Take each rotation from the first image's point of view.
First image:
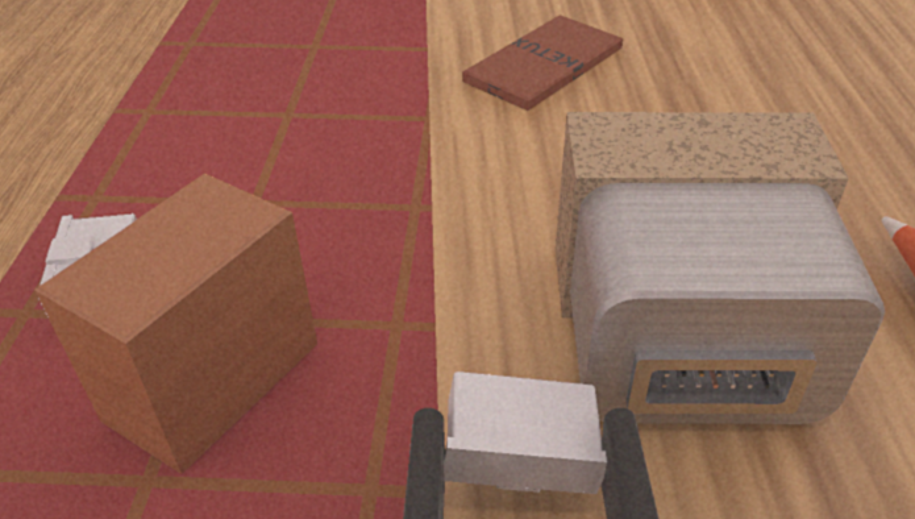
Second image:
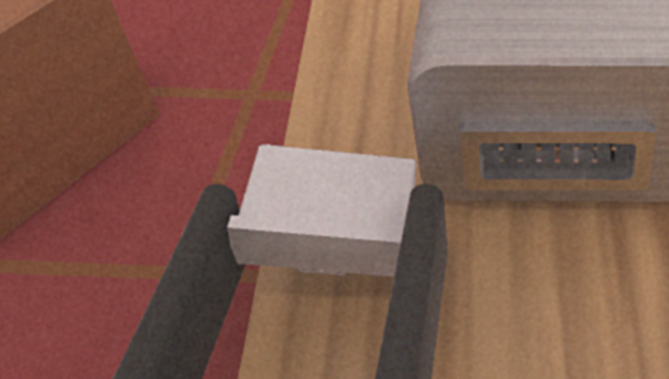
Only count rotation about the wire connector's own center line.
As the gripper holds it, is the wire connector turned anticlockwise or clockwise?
clockwise
